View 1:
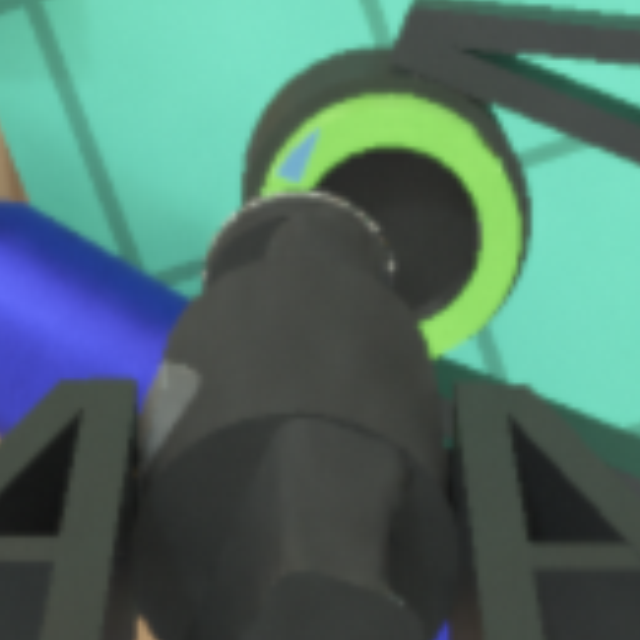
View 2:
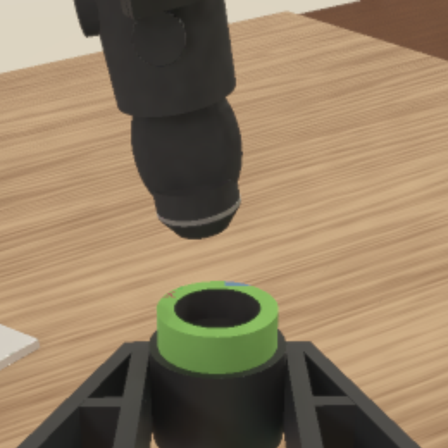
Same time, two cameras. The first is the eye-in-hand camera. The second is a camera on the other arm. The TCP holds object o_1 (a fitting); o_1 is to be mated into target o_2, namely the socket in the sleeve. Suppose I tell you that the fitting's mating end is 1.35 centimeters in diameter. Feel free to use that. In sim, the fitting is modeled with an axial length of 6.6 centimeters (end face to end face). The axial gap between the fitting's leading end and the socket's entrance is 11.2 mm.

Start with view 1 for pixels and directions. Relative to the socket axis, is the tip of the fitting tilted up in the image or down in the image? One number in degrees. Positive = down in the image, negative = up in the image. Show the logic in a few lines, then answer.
Tip at (298, 263)
50 mm back along its center line: (295, 585)
If it were straight, that would be at (307, 441)
The difference has a component of 148.1 px down in the image
At about 17.2 px/mm, that's 148.1 / 17.2 = 8.6 mm
Its tail end leans asin(8.6 / 50) = 10° that way, so its tip points up in the image
Final answer: -10
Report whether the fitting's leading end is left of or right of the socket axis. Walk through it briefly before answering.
Tip at (298, 263), socket at (389, 237)
Gap along the axis ≈ 11.2 mm
Pushed straight in, it lands at (297, 234)
Its miss has a component of 92.5 px left
Scale that way ≈ 13.28 px/mm
Offset = 92.5 / 13.28 = 7.0 mm
Final answer: Left
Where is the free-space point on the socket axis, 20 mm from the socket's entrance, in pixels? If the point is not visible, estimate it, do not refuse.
(401, 292)
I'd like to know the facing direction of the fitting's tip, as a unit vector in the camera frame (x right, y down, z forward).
[-0.03, -0.46, 0.89]
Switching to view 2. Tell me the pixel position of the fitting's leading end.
(202, 226)
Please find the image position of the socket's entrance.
(217, 307)
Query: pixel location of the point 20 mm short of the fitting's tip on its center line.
(178, 105)
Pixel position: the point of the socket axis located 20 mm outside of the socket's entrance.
(216, 188)
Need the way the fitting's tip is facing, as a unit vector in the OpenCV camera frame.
[0.17, 0.80, 0.58]
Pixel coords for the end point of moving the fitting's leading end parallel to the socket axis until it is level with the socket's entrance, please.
(203, 289)
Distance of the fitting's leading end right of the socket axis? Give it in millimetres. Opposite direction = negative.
-2.2
